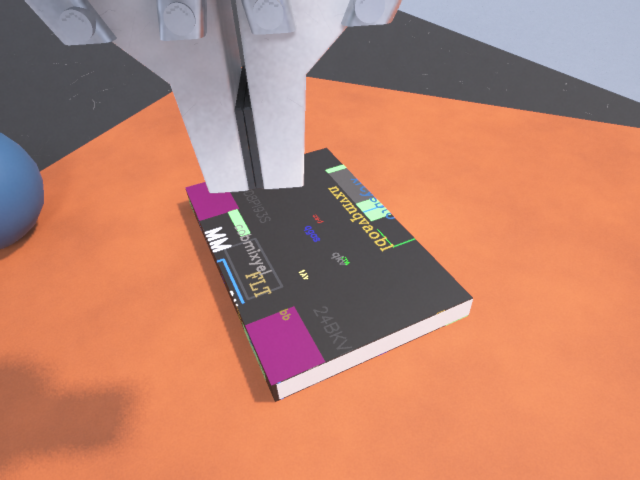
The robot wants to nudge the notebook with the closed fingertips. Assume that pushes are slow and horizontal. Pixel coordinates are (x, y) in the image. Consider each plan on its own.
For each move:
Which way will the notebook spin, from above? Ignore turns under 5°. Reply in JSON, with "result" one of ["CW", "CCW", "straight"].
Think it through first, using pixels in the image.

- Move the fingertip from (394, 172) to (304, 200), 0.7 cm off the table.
Center of mass: (307, 242)
Looking along the push, its line passes 3.6 cm right of the center of mass.
Pushing on the right turns it counterclockwise.
Answer: {"result": "CCW"}

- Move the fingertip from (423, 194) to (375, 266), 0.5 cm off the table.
Center of mass: (307, 242)
Looking along the push, its line passes 4.0 cm left of the center of mass.
Pushing on the left turns it clockwise.
Answer: {"result": "CW"}

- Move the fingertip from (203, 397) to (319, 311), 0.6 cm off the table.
Center of mass: (307, 242)
Looking along the push, its line passes 4.0 cm right of the center of mass.
Pushing on the right turns it counterclockwise.
Answer: {"result": "CCW"}

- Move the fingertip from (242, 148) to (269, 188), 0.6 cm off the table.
Center of mass: (307, 242)
The line of the push goes through the center of mass.
That leaves almost no lever to turn it.
Answer: {"result": "straight"}

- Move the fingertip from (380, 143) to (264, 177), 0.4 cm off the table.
Center of mass: (307, 242)
Looking along the push, its line passes 7.5 cm right of the center of mass.
Pushing on the right turns it counterclockwise.
Answer: {"result": "CCW"}
